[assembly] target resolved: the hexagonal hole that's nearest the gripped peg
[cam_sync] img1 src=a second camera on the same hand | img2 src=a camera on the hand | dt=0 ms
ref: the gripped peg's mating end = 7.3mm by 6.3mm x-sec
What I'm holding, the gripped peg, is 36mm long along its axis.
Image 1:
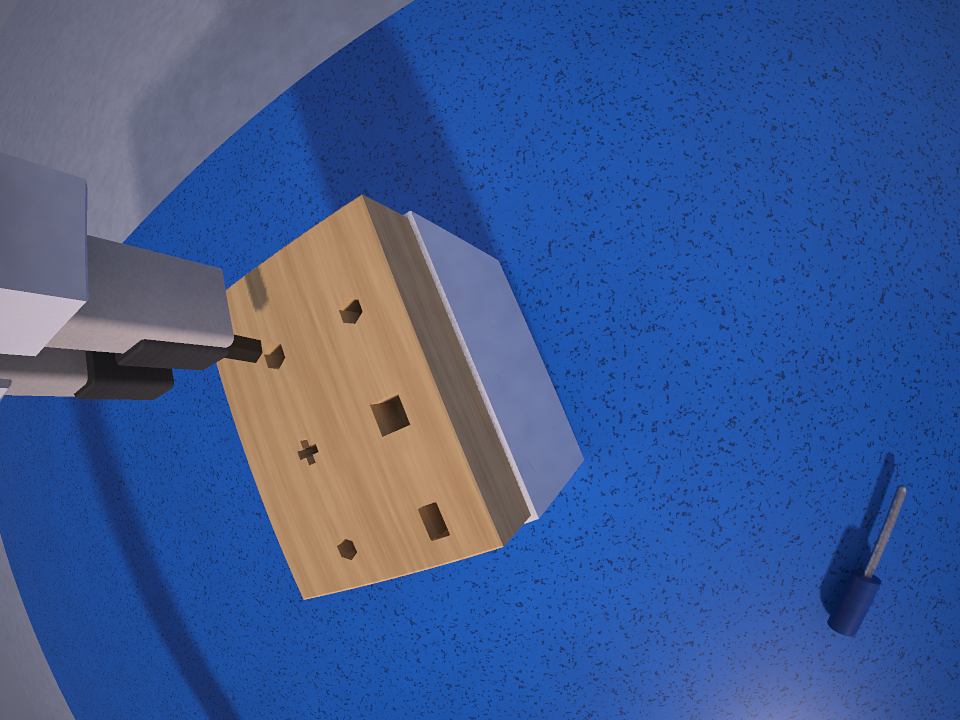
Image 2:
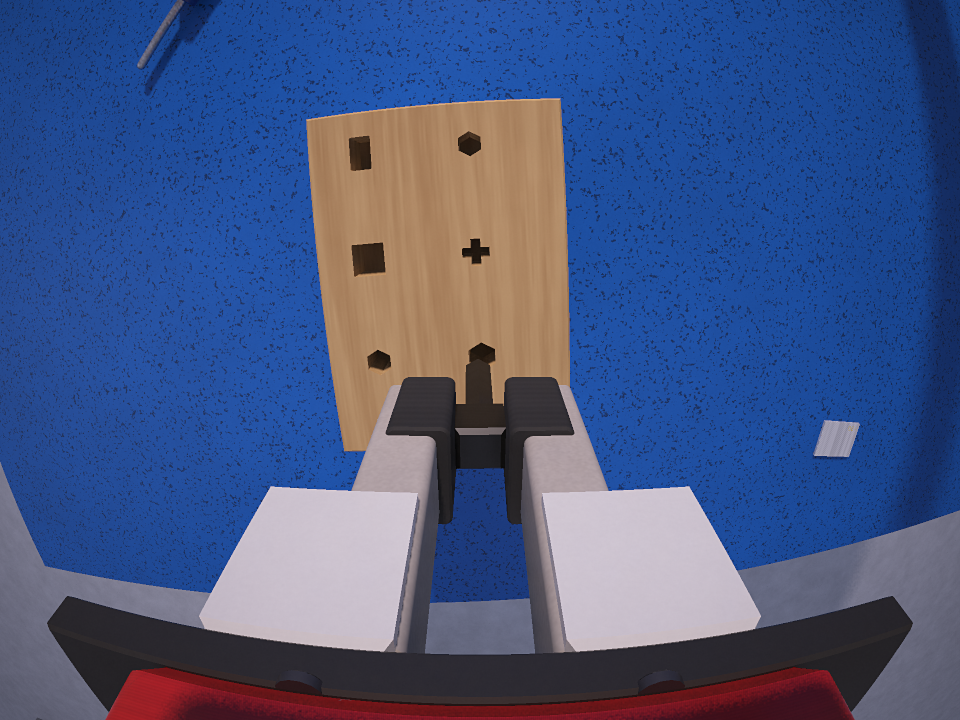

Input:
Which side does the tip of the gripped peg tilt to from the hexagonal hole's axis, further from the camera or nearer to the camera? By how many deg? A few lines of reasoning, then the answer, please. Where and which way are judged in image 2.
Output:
If it were straight, the gripped peg would be seen about 18° from end-on
It's seen about 27° from end-on
Its rear end leans 27 - 18 = 9° further from the camera, so its tip points nearer to the camera
So: 9 deg nearer
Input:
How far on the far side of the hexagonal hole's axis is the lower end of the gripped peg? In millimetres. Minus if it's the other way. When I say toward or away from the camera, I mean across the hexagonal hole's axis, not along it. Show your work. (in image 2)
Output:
Image 2: tip at (478, 371), hexagonal hole at (482, 357)
Image 1: tip at (254, 350), hexagonal hole at (274, 356)
Let g be the gap along the axis, d the offset away from image 2's camera, and s the offset to the right in image 2
s ≈ -1.1 mm
In image 2 it looks 3.7 mm out along the axis: 0.29 g + 0.96 d + 0.01 s = 3.7
In image 1 it looks 5.7 mm out along the axis: 0.66 g + 0.26 d + 0.7 s = 5.7
Solving: g = 9.4 mm, d = 1.0 mm
So: +1.0
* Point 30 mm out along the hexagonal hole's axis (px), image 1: (195, 355)
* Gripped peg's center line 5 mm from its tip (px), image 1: (240, 348)
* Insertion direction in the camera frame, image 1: [0.33, 0.00, 0.94]
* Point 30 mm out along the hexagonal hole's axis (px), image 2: (482, 396)
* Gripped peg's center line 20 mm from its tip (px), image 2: (479, 410)
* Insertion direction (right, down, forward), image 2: [0.00, -0.29, 0.96]
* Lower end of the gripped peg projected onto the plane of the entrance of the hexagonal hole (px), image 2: (478, 360)
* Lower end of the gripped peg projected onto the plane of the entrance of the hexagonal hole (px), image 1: (276, 351)
